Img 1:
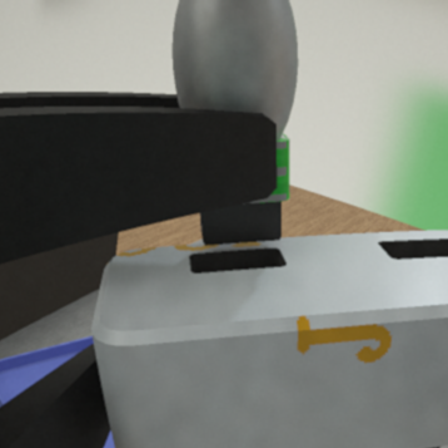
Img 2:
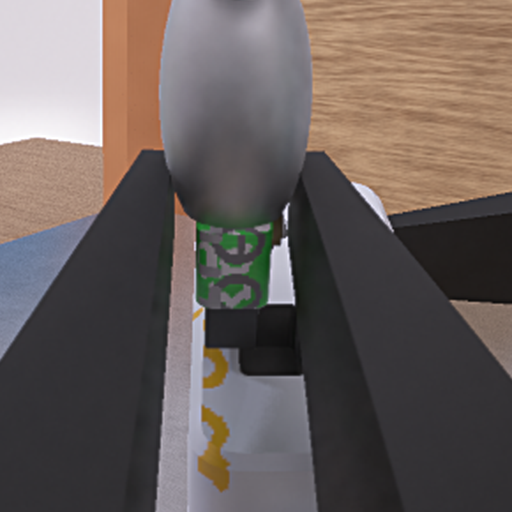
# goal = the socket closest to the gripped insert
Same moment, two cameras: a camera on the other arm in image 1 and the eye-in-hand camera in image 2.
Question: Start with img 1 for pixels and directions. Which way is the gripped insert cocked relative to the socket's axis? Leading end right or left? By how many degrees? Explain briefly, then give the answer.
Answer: Leading end at (240, 236)
30 mm back along its center line: (235, 58)
If it were straight, that would be at (235, 58)
The difference has a component of 0.3 px left
At about 6.48 px/mm, that's 0.3 / 6.48 = 0.0 mm
Its tail end leans asin(0.0 / 30) = 0° that way
So: 0°
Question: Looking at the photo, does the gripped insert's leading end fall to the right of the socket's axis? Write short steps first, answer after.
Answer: Leading end at (240, 236), socket at (236, 259)
Gap along the axis ≈ 2.0 mm
Pushed straight in, it lands at (240, 247)
Its miss has a component of 4.4 px right
Scale that way ≈ 5.97 px/mm
Offset = 4.4 / 5.97 = 0.7 mm
So: Yes
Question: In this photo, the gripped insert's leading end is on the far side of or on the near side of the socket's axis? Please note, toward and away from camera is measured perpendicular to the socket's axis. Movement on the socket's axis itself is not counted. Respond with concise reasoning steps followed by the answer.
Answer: Img 1: leading end at (240, 236), socket at (236, 259)
Img 2: leading end at (229, 319), socket at (270, 337)
Let g be the gap along the axis, d the offset away from img 1's camera, and s the offset to the right in img 1
s ≈ 0.7 mm
In img 1 it looks 3.9 mm out along the axis: 0.92 g + 0.39 d = 3.9
In img 2 it looks -5.4 mm across the axis (right is positive): -1.0 d = -5.4
Solving: g = 1.9 mm, d = 5.4 mm
So: Far side
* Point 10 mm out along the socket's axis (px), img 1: (234, 201)
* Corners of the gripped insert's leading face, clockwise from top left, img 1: (202, 233), (273, 228), (279, 240), (205, 245)
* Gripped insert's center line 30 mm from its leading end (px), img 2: (235, 95)
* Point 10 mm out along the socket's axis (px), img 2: (275, 271)
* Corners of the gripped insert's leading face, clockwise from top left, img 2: (206, 291), (250, 292), (254, 349), (205, 348)
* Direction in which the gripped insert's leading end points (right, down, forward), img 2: [0.02, 0.92, 0.39]
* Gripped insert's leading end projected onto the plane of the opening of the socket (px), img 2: (228, 331)
